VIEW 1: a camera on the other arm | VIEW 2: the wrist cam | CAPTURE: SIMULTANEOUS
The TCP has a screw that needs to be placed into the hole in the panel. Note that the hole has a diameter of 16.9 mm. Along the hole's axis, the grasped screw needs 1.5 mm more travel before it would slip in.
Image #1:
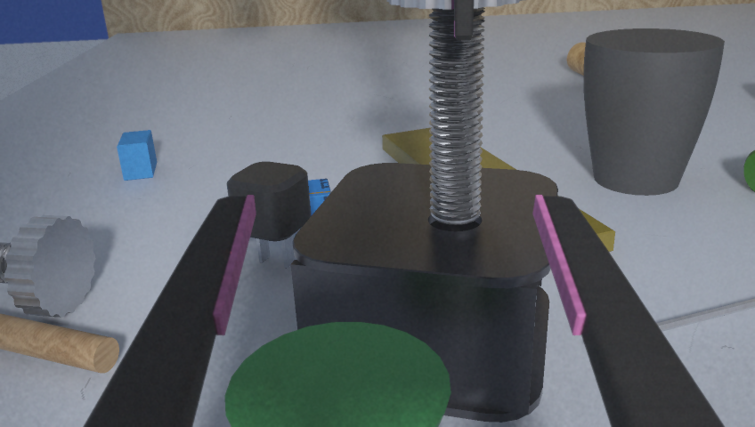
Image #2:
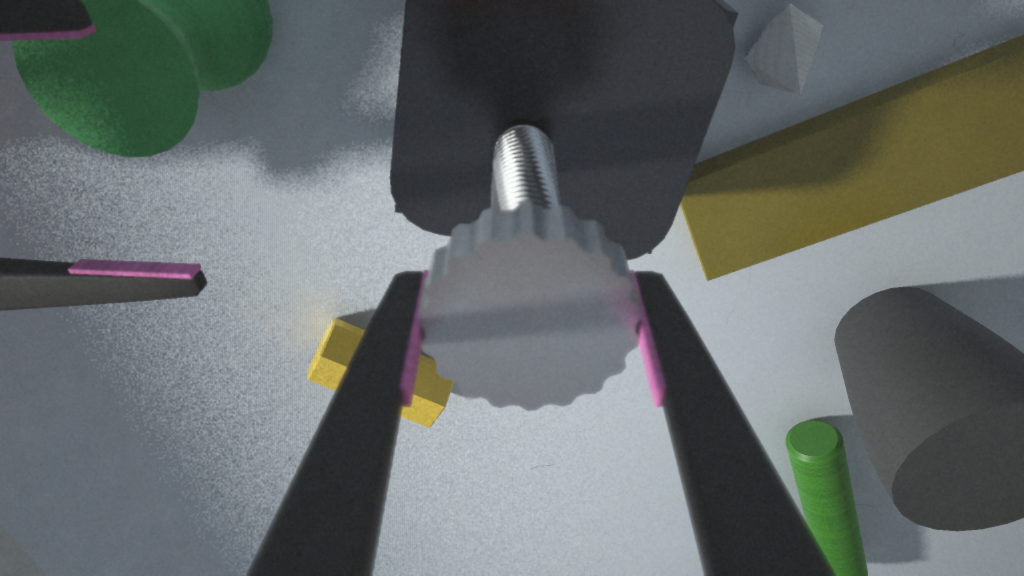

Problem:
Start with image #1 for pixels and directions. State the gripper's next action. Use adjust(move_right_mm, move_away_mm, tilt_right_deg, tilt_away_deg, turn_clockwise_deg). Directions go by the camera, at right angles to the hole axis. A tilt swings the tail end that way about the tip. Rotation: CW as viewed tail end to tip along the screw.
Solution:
adjust(-0.1, -0.4, 0, 0, 0)
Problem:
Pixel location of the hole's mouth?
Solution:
(454, 219)
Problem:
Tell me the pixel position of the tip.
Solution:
(455, 214)
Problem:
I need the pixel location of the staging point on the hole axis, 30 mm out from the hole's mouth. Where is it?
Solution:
(455, 128)
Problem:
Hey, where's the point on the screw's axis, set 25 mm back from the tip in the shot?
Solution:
(455, 138)
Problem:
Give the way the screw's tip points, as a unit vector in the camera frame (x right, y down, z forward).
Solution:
[0.04, 0.91, 0.42]
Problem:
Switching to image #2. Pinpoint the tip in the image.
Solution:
(523, 151)
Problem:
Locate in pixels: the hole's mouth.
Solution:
(522, 149)
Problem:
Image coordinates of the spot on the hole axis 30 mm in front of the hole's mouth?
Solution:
(523, 201)
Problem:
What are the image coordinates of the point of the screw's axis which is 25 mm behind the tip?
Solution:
(525, 195)
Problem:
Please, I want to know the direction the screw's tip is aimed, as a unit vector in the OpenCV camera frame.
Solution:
[0.00, -0.57, 0.82]
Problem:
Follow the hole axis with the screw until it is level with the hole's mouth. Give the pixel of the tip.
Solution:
(523, 149)
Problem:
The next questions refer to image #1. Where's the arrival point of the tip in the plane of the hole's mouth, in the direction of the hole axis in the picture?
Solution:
(455, 219)
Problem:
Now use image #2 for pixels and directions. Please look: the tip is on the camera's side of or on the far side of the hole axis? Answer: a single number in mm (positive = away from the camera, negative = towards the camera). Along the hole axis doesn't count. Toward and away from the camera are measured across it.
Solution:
0.1
